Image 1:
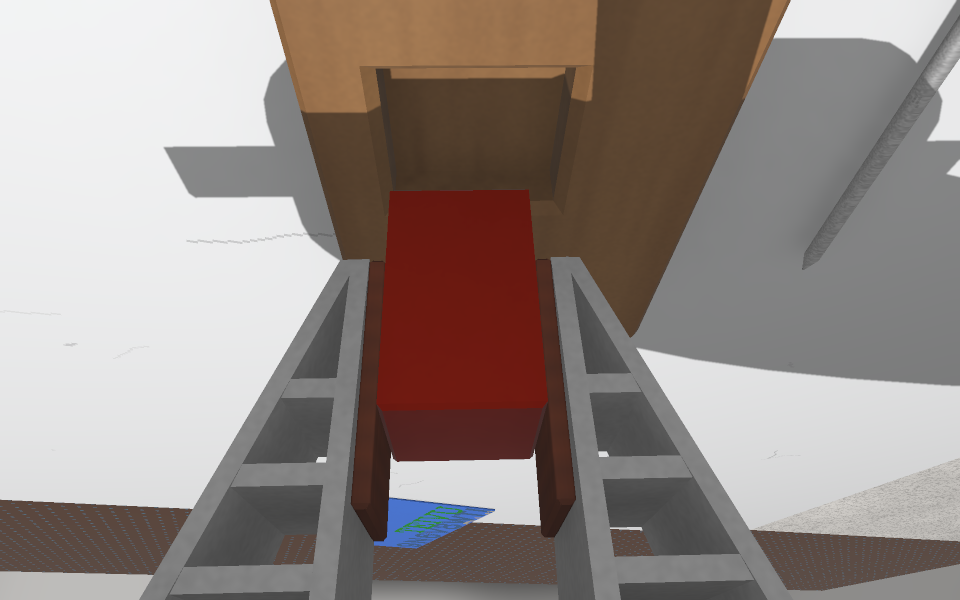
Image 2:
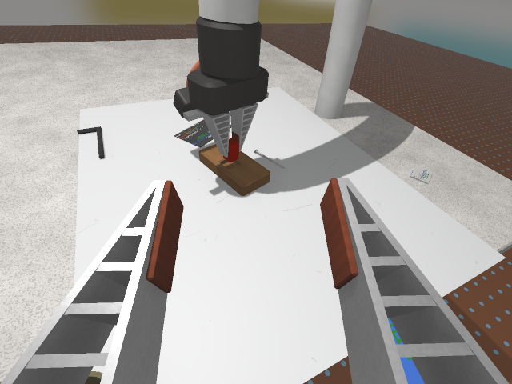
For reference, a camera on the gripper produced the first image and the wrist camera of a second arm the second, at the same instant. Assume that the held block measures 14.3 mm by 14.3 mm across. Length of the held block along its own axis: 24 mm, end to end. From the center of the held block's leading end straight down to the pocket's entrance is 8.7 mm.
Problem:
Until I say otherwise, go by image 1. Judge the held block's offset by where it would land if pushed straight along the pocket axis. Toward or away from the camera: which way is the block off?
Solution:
Away from the camera
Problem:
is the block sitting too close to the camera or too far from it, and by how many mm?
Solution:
too far from the camera, 3.6 mm
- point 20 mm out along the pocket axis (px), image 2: (230, 149)
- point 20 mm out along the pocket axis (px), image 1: (480, 297)
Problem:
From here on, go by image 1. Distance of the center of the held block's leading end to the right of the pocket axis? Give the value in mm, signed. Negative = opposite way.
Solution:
-2.0
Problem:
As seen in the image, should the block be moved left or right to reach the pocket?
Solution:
Right
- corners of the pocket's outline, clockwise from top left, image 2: (219, 161), (231, 156), (241, 163), (229, 169)
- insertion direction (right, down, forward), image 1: [-0.02, -0.85, 0.53]
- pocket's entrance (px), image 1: (475, 151)
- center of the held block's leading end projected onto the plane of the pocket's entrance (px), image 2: (231, 164)
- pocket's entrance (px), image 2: (230, 162)
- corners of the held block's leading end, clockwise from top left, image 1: (394, 190), (524, 189), (515, 264), (405, 265)
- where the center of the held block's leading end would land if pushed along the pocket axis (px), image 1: (459, 173)
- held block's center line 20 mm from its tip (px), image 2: (230, 145)
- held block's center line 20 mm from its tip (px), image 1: (462, 394)
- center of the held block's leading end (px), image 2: (230, 158)
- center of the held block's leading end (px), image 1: (460, 230)
